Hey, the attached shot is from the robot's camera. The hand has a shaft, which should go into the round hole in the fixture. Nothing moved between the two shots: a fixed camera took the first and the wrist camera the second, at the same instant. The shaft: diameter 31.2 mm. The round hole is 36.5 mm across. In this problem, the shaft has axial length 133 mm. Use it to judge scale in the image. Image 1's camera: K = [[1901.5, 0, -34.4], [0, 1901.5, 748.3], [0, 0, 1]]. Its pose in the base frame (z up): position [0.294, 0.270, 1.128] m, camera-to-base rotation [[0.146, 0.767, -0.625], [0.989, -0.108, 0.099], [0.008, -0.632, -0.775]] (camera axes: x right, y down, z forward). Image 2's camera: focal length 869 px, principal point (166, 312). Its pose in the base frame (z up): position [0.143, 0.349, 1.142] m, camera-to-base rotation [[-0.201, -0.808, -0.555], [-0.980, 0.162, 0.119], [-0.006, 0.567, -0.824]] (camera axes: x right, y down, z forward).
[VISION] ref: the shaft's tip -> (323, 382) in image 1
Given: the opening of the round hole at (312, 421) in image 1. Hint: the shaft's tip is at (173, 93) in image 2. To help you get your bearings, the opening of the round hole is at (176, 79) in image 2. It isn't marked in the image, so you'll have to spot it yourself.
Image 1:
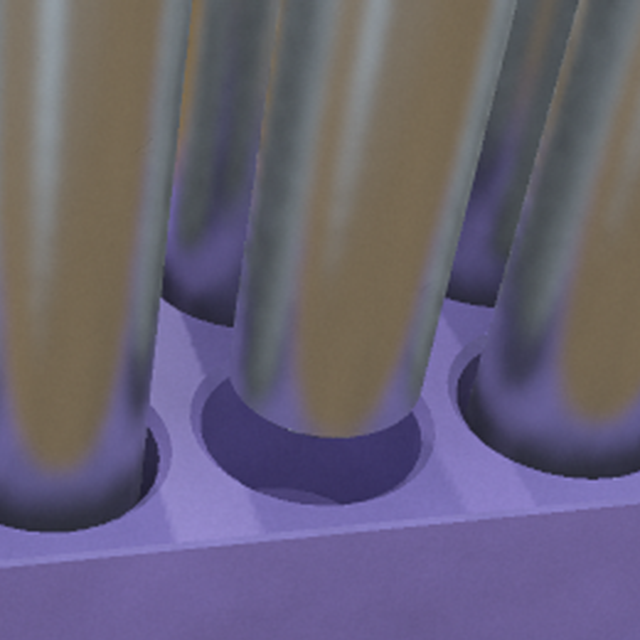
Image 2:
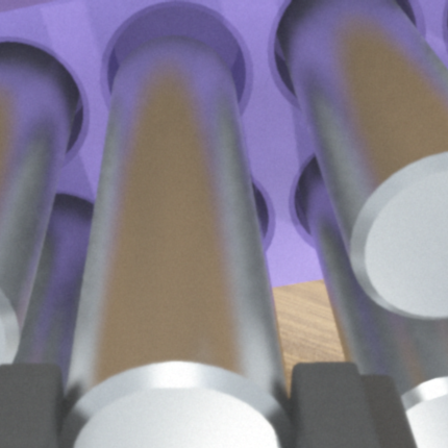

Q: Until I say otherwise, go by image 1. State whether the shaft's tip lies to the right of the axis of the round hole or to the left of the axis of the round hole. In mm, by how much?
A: Right, 1 mm
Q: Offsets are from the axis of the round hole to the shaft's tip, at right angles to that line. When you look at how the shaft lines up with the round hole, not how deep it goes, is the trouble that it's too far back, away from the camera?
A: Yes
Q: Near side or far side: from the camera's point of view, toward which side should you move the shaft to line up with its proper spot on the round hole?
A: Near side
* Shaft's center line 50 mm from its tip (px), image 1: (376, 106)
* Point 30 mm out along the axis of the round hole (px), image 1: (341, 270)
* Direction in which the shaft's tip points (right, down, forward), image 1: [-0.01, 0.63, 0.77]
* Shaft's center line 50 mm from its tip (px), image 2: (174, 180)
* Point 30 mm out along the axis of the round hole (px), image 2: (177, 124)
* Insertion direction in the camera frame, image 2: [0.01, -0.57, 0.82]
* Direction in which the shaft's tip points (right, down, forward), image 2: [0.00, -0.57, 0.82]
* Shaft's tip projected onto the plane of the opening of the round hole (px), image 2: (173, 83)
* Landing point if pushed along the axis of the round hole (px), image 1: (316, 416)
